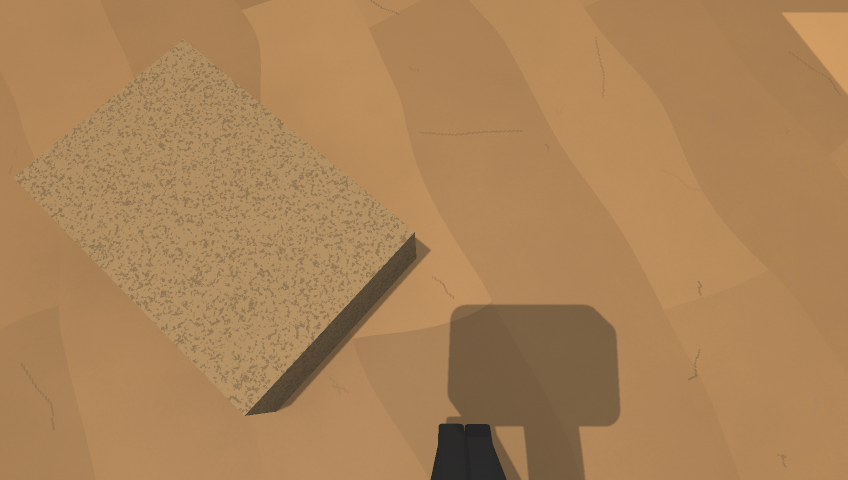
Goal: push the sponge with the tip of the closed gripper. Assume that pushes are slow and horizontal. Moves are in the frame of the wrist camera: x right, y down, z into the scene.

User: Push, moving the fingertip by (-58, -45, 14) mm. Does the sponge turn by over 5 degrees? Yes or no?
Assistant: No

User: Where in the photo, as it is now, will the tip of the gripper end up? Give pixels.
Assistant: (263, 263)

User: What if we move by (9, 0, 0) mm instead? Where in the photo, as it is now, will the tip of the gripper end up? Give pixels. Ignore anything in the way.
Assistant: (496, 434)
